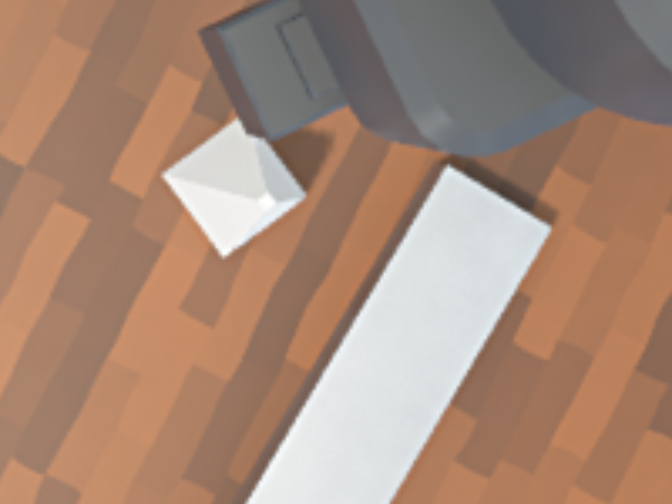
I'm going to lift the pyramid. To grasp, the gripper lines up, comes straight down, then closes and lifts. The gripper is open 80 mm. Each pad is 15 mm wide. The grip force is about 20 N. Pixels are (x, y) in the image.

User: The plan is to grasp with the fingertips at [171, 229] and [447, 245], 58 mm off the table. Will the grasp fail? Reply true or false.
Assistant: true
